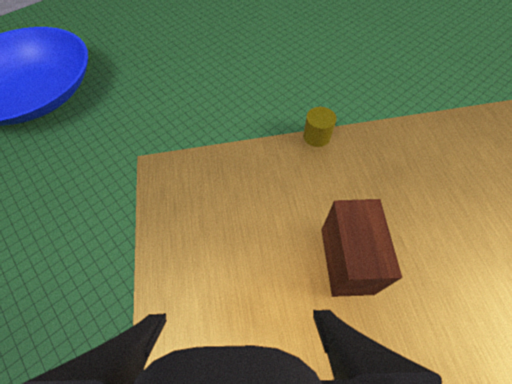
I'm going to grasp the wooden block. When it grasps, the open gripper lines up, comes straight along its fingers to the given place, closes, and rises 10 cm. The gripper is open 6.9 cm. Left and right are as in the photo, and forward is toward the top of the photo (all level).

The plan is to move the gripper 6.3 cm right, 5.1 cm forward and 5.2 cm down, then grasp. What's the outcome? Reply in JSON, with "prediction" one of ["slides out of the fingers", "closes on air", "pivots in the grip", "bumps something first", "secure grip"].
{"prediction": "secure grip"}

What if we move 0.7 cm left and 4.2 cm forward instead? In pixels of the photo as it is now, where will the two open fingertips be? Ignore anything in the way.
(166, 233) and (292, 230)

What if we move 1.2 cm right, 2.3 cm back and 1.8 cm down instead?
(195, 373) and (337, 369)
